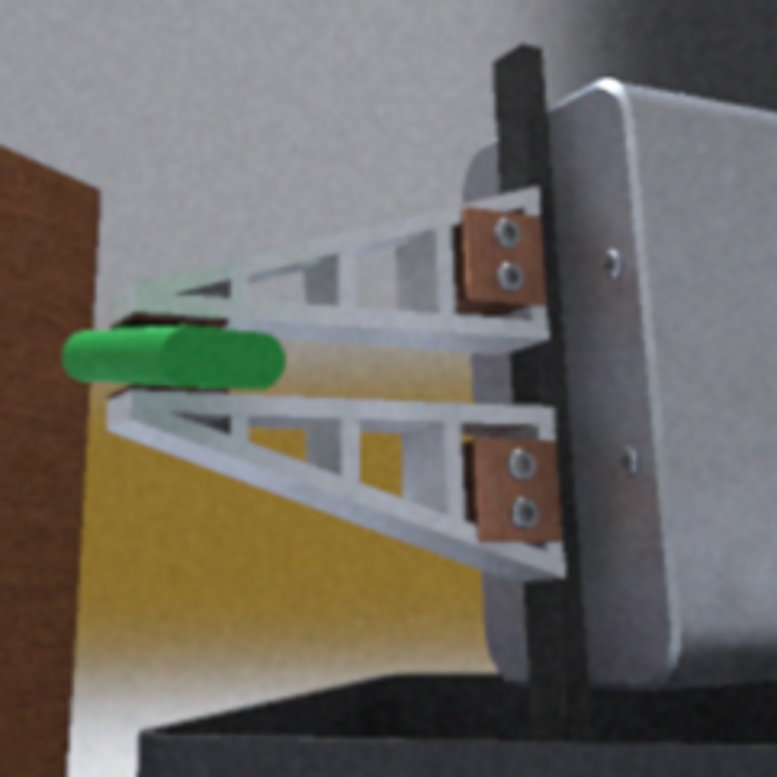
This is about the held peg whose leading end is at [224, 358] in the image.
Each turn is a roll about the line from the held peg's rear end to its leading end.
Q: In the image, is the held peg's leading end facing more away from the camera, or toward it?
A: Toward
